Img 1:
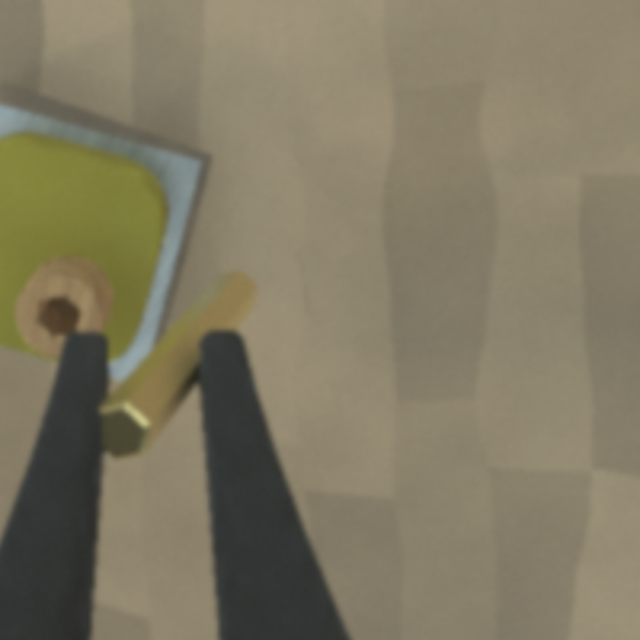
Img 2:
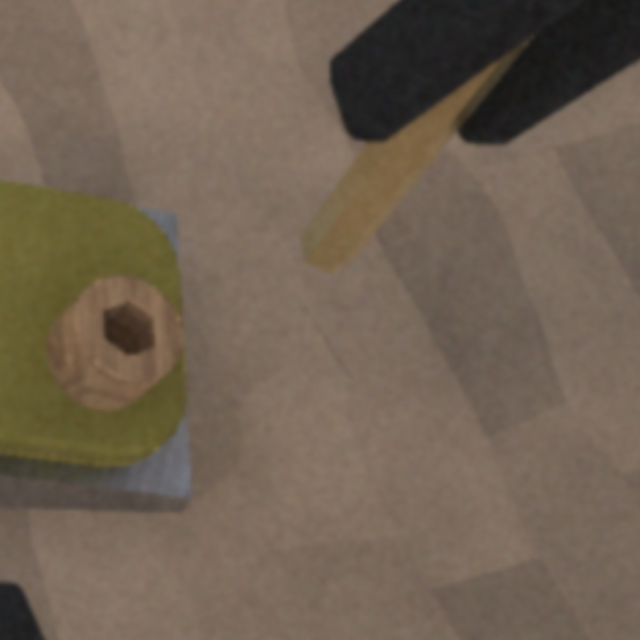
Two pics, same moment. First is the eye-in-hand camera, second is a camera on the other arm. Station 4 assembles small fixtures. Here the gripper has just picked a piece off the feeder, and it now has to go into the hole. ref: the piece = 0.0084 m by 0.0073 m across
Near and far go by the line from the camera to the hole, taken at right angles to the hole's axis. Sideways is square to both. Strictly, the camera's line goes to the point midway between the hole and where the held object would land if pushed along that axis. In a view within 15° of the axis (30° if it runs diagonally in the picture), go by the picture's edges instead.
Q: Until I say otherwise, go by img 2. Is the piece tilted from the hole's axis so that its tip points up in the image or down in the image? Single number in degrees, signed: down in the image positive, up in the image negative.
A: +7
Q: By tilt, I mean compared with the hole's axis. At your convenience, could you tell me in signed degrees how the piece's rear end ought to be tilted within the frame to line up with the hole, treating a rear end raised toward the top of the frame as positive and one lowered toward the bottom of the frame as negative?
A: -7°
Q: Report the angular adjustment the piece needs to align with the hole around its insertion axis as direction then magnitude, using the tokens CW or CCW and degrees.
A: CW 5
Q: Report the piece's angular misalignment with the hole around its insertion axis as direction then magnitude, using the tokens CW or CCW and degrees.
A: CCW 5
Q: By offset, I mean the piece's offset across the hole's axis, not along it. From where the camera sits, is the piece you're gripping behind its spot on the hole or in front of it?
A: Behind
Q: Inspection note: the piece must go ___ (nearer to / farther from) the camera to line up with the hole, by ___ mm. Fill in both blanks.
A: Nearer to, 32 mm
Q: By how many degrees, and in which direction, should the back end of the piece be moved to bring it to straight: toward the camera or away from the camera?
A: 6°, away from the camera
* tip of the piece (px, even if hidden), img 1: [236, 290]
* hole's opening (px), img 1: [58, 317]
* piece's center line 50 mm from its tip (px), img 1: [153, 392]
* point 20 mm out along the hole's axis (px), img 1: [33, 360]
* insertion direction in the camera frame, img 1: [0.11, -0.28, 0.95]
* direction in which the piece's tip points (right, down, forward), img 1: [0.26, -0.22, 0.94]
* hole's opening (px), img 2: [130, 327]
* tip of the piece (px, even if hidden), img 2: [324, 250]
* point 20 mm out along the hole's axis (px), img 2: [194, 264]
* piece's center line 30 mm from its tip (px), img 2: [409, 139]
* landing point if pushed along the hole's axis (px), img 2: [313, 259]
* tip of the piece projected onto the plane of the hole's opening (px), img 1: [238, 285]
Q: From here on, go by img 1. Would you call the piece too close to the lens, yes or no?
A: Yes
